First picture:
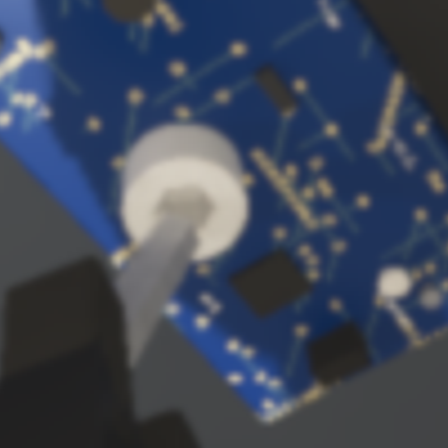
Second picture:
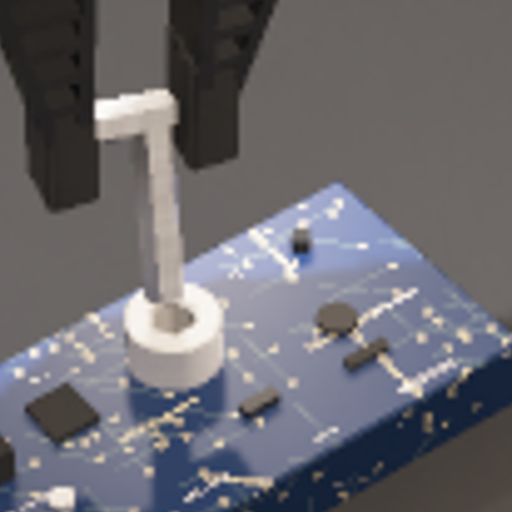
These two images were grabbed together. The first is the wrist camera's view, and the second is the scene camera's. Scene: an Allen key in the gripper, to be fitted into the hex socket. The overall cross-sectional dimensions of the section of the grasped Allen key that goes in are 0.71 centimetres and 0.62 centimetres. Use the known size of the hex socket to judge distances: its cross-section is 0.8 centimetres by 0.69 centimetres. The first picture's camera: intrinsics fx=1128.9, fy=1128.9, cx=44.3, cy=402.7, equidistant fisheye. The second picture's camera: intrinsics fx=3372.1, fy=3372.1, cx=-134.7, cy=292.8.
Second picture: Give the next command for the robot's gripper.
Tilt the Allen key's back end 21° closer to the camera, pivoting on its tip. Roll it 14° counterclockwise, as seen from its back end. Move the Allen key 1 mm right and 1 mm closer to the camera. Then guide it straight in.
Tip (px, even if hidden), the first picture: (177, 232)
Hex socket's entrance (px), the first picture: (185, 213)
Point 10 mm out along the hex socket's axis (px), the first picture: (188, 257)
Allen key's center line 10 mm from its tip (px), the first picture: (150, 277)
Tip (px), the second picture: (164, 298)
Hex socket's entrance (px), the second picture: (172, 315)
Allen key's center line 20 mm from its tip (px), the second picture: (155, 188)
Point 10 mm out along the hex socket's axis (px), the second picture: (169, 273)
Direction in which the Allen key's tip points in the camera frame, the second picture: [0.11, 0.91, 0.40]
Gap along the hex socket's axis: 3 mm
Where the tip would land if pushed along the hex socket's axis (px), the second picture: (165, 310)
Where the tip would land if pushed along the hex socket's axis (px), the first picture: (176, 220)
